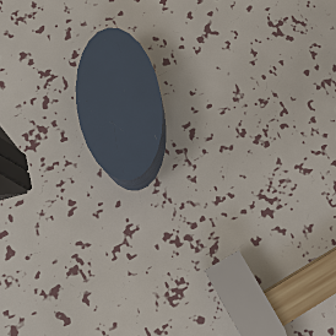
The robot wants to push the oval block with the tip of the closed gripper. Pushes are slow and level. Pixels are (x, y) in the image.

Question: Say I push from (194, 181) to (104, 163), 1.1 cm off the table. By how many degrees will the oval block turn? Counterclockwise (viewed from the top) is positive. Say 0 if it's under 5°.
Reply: -39
